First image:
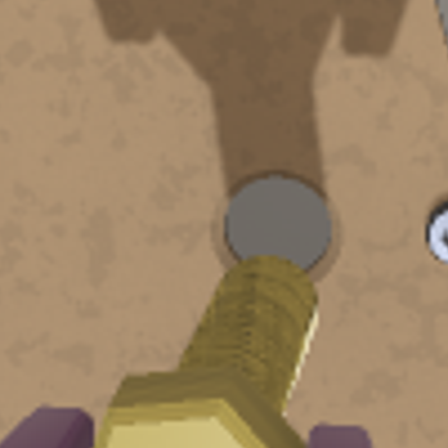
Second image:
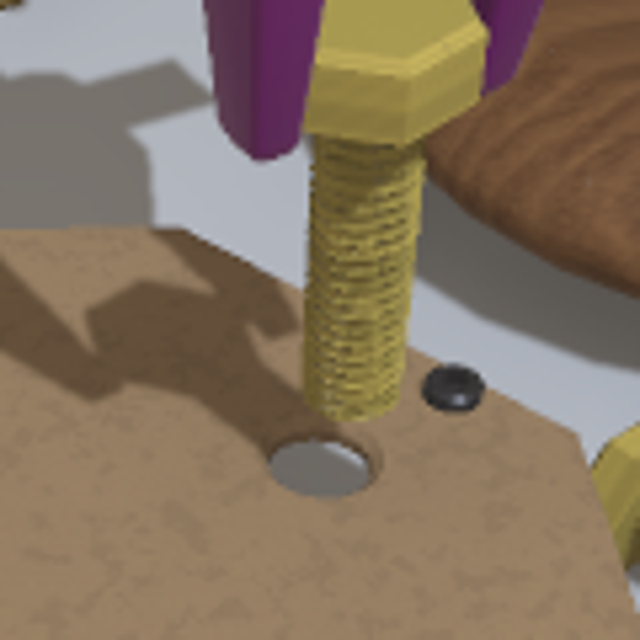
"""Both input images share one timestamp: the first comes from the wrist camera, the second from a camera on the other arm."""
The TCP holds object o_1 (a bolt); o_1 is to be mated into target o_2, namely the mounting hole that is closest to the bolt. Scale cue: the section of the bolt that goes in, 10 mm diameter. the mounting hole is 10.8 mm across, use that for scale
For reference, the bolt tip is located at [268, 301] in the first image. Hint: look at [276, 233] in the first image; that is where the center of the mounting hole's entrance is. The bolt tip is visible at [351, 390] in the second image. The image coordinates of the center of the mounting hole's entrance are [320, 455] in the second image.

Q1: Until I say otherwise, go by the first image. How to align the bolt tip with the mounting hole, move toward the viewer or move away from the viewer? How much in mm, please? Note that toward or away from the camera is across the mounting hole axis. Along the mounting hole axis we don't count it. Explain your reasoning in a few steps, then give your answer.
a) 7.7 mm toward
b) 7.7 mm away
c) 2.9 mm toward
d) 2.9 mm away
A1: The first image: tip at [268, 301], mounting hole at [276, 233]
The second image: tip at [351, 390], mounting hole at [320, 455]
Let g be the gap along the axis, d the offset away from the first image's camera, and s the offset to the right in the first image
s ≈ 0.8 mm
In the first image it looks 6.4 mm out along the axis: 0.36 g + 0.93 d - 0.01 s = 6.4
In the second image it looks 6.5 mm out along the axis: 0.77 g - 0.57 d + 0.3 s = 6.5
Solving: g = 10.3 mm, d = 2.9 mm
So: c
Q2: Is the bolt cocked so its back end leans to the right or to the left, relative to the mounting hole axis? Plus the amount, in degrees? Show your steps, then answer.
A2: Tip at [268, 301]
20 mm back along its center line: [229, 391]
If it were straight, that would be at [247, 393]
The difference has a component of 17.5 px to the left
At about 11.87 px/mm, that's 17.5 / 11.87 = 1.5 mm
Its back end leans asin(1.5 / 20) = 4° that way, so its tip points to the right
So: Left, 4°
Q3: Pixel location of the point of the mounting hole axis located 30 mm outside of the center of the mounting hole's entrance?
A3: [245, 359]
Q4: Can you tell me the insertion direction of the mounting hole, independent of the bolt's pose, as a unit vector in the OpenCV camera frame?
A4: [-0.05, -0.39, 0.92]
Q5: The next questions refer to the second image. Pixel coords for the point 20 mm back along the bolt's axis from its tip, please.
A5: [363, 216]
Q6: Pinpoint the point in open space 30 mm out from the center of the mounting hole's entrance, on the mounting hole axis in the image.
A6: [356, 198]
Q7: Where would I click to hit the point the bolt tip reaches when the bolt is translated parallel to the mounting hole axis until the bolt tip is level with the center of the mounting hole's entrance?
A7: [339, 471]
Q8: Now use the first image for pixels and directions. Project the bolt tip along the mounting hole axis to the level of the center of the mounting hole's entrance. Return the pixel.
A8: [277, 261]
